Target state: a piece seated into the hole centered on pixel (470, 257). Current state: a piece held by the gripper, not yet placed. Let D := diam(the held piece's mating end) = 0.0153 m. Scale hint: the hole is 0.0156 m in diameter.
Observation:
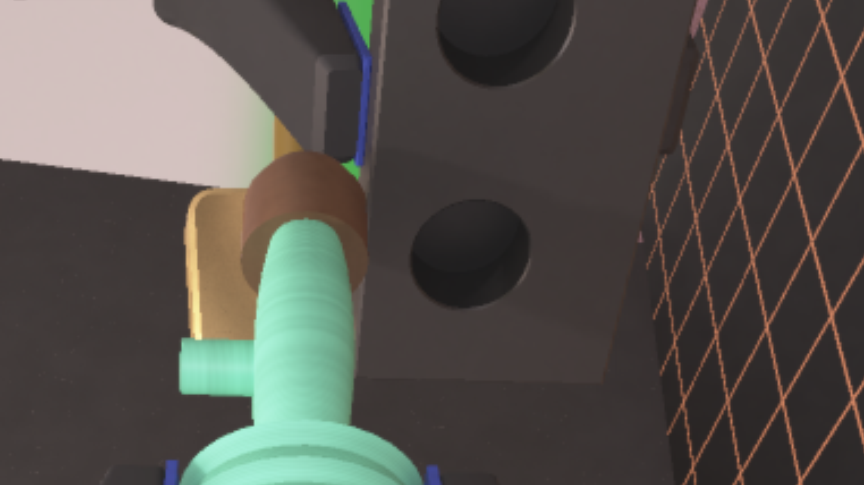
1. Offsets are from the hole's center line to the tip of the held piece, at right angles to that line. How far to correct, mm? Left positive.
-19.7 mm

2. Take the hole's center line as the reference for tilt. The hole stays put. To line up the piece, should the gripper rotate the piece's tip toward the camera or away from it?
Rotate the tip 12.6° away from the camera.

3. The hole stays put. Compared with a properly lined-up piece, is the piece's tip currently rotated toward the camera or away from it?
The tip is rotated 12.6° toward the camera.

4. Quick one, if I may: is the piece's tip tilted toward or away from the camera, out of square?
Toward

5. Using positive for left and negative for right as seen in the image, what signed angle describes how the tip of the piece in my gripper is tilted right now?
-3.8°

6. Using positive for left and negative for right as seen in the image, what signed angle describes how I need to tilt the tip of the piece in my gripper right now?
3.8°

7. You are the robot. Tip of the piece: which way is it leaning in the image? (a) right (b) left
a

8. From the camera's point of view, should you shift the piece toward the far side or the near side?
The far side

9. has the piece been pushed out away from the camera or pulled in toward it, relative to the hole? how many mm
pulled in toward the camera, 14.0 mm

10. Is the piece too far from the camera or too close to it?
Too close to the camera, by 14.0 mm.
